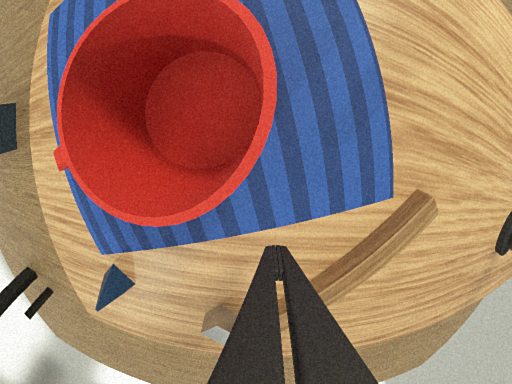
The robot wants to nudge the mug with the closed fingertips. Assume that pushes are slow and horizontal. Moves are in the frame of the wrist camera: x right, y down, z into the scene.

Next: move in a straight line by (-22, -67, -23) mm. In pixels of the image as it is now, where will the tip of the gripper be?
(226, 103)

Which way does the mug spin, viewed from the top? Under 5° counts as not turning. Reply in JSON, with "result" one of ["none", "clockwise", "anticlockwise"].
{"result": "anticlockwise"}
